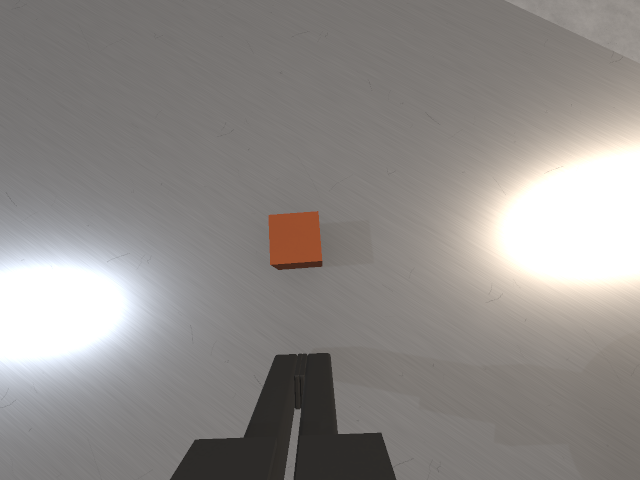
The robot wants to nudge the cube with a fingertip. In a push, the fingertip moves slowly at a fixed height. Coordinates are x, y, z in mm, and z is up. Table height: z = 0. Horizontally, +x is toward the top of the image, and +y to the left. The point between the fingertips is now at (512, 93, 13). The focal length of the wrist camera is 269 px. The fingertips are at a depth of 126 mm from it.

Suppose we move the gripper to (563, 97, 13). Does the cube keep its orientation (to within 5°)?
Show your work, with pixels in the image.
The push goes from (303, 367) to (296, 258).
In the image, it goes mostly up.
The center of mass is at (297, 242).
The push's line passes through the center of mass.
Pushing up, through the center of mass, slides it with almost no turn.
Answer: Yes.
